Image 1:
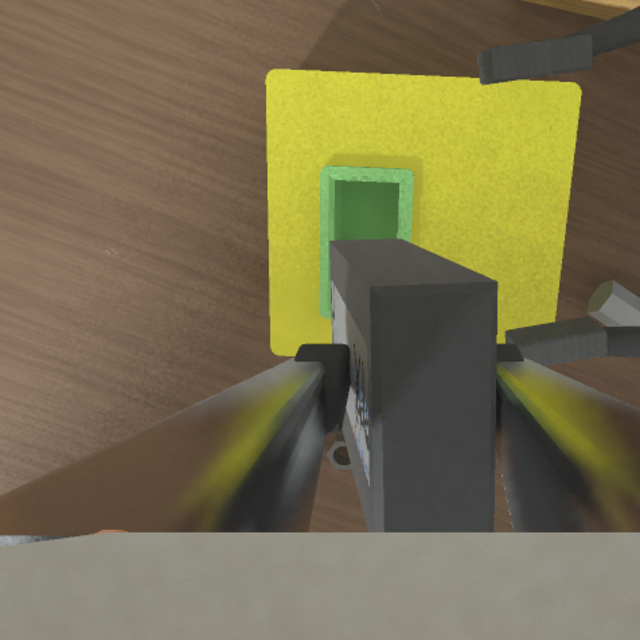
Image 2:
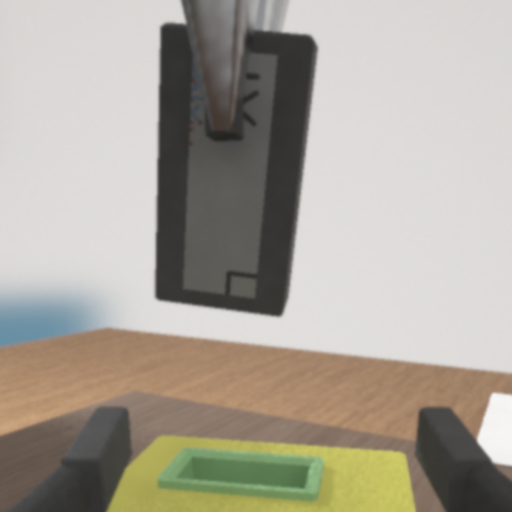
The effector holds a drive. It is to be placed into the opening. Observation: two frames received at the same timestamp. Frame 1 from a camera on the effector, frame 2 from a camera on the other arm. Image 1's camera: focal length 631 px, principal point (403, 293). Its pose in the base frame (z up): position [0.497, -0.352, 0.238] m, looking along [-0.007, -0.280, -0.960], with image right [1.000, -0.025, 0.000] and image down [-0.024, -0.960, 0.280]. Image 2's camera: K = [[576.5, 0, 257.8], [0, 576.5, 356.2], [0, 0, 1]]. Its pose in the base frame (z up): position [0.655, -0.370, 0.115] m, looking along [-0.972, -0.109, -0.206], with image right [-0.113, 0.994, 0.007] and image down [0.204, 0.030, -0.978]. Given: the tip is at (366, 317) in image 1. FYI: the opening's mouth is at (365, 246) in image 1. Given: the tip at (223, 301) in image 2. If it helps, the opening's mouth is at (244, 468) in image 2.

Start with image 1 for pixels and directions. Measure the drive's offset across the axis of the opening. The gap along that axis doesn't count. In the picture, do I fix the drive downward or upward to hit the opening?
Fix it upward in the picture.
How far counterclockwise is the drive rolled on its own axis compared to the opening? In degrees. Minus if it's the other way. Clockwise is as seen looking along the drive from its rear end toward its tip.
2
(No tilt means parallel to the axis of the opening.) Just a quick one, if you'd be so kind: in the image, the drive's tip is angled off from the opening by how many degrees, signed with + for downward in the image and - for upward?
+6°
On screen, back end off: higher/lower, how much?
Higher, 6°
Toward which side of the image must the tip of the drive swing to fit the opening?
Right
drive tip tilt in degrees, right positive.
-11
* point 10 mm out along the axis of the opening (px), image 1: (363, 253)
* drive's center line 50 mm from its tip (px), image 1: (407, 380)
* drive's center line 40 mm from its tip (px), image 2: (233, 159)
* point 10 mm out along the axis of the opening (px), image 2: (244, 438)
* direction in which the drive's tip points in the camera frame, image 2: [-0.09, 0.91, 0.40]
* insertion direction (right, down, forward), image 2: [-0.01, 0.98, 0.21]
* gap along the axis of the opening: 53.3 mm
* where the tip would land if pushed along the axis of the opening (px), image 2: (224, 471)
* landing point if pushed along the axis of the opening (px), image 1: (375, 264)
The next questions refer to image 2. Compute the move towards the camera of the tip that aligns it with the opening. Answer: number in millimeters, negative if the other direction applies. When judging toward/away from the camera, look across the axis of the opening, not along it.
-2.2
